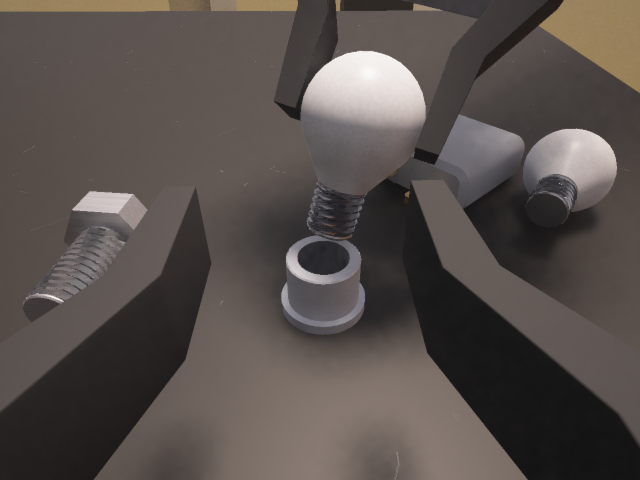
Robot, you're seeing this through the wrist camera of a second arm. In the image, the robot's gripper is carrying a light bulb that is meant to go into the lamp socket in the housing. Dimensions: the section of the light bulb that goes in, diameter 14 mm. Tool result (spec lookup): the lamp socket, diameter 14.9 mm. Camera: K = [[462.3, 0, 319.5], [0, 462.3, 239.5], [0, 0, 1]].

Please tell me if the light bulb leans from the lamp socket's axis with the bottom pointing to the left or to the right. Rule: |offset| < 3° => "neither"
Left
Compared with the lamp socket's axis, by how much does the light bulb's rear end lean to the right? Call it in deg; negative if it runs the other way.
14
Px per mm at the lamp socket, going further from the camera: 2.3
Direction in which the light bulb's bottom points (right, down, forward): [-0.25, 0.87, 0.42]
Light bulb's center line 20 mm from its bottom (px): (348, 163)
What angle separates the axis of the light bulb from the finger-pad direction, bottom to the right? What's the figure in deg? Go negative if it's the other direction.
0
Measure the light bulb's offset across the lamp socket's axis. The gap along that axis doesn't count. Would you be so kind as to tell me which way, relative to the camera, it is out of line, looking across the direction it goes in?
Away from the camera
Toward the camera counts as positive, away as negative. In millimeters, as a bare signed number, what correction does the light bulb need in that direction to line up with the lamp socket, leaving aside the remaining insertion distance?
4
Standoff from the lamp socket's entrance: 6 mm
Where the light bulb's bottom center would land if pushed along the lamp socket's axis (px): (328, 247)
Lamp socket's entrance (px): (323, 257)
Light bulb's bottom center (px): (329, 229)
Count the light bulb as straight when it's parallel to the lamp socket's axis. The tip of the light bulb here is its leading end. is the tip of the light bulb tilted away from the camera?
no
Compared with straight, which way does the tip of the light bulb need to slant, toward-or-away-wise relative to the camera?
Away from the camera
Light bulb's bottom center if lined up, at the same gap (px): (323, 239)
